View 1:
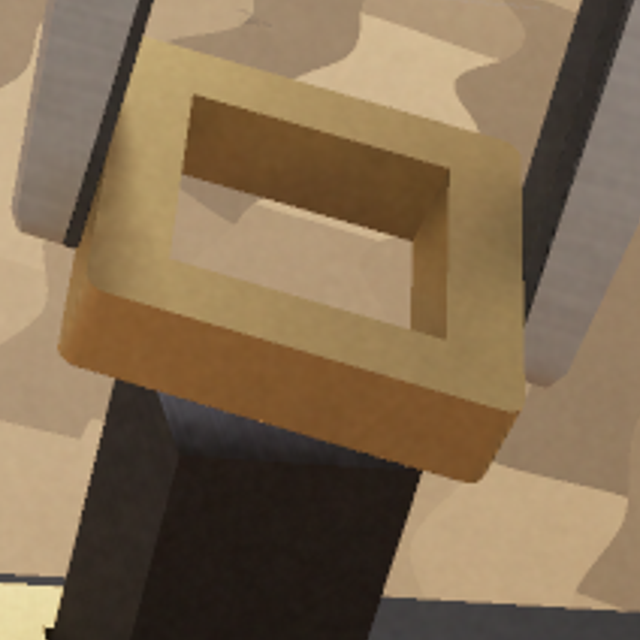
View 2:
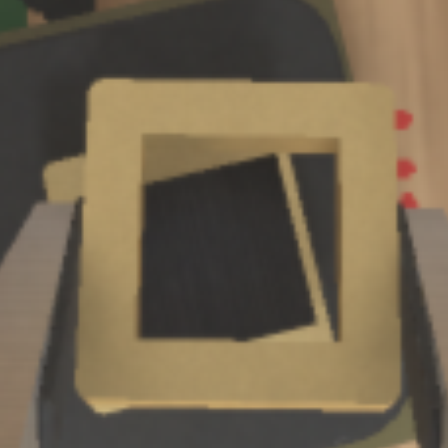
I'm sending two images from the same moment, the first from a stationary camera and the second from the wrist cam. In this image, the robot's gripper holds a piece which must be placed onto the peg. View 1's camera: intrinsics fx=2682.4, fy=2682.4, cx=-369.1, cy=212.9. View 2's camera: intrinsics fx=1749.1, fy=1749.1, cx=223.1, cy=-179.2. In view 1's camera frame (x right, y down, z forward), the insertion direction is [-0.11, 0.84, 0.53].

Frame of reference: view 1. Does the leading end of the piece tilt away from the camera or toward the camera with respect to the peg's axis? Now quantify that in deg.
away, 7.9 degrees
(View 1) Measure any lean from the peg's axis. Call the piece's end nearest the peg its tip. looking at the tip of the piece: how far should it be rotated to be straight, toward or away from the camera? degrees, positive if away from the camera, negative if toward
-7.9°
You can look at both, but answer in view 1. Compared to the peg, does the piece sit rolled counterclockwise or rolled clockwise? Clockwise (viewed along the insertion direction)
clockwise
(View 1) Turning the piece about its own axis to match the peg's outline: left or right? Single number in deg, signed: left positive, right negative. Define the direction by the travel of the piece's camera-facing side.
-14.7
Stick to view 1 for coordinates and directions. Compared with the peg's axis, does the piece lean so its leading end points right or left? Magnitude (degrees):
left, 7.0 degrees
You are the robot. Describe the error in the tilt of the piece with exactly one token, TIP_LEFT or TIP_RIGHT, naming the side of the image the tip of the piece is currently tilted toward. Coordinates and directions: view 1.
TIP_LEFT
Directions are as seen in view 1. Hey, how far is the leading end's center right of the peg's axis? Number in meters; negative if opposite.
-0.0014
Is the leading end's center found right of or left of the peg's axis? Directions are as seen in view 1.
left
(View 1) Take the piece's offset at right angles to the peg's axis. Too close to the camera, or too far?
Too close.
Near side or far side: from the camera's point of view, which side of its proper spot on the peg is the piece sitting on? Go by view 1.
Near side
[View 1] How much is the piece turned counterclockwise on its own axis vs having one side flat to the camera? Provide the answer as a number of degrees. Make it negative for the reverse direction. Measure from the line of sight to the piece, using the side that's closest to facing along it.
+12.0
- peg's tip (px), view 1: (271, 389)
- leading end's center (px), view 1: (279, 286)
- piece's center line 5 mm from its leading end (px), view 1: (303, 235)
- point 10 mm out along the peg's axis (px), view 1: (304, 276)
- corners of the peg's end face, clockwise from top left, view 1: (130, 313), (356, 329), (422, 471), (179, 455)
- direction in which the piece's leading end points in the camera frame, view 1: [-0.17, 0.73, 0.66]
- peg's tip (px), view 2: (214, 257)
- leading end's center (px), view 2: (239, 248)
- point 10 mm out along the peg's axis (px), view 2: (224, 257)
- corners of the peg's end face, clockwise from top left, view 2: (111, 191), (276, 152), (317, 323), (149, 366)
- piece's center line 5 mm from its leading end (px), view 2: (239, 240)
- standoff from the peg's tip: 0.0092 m
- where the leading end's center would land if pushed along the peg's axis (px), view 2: (229, 249)
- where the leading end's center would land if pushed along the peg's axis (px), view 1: (250, 391)
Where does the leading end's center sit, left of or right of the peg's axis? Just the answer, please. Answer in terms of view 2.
right
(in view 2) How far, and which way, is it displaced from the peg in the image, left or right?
1.6 mm right
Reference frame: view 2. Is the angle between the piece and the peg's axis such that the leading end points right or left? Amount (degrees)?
right, 5.7 degrees
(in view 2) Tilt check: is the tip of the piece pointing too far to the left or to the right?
right
